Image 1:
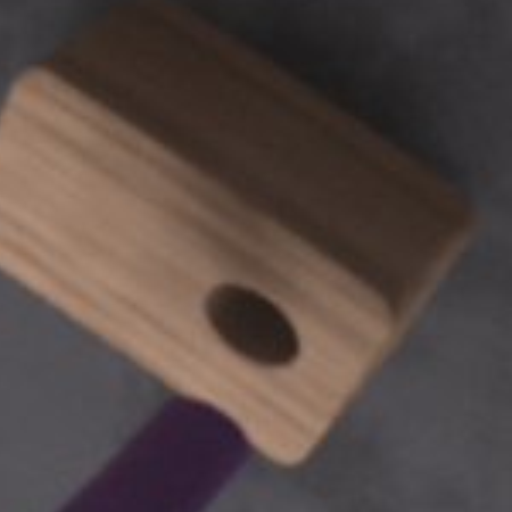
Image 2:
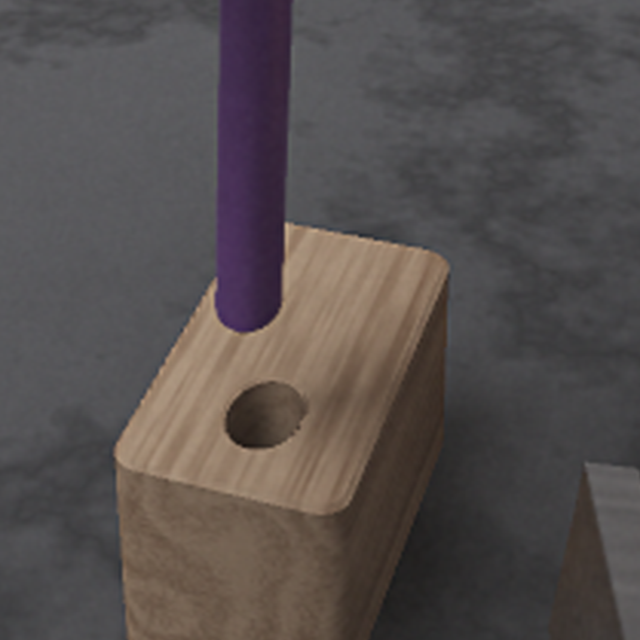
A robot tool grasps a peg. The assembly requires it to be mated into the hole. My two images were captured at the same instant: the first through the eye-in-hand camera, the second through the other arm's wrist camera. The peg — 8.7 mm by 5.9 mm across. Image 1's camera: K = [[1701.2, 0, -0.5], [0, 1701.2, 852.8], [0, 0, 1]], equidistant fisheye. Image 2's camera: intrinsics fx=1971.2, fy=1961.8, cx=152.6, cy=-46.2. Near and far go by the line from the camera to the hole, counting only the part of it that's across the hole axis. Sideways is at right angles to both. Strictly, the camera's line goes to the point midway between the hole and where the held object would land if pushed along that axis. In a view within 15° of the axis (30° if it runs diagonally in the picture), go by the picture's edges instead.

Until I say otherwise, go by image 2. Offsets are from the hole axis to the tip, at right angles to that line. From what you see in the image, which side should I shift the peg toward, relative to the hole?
The right

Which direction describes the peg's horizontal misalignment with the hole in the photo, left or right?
Left

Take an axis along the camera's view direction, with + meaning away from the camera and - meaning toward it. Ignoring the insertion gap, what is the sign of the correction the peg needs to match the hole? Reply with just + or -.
+

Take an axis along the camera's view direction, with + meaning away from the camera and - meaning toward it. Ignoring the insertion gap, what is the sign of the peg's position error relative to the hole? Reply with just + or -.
-

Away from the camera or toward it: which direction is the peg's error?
Toward the camera.

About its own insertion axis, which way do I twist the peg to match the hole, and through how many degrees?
Clockwise, through 8 degrees.

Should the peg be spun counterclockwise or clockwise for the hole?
Clockwise

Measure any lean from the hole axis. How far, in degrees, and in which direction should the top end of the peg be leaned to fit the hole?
2° to the left

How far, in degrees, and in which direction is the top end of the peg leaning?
2° to the right
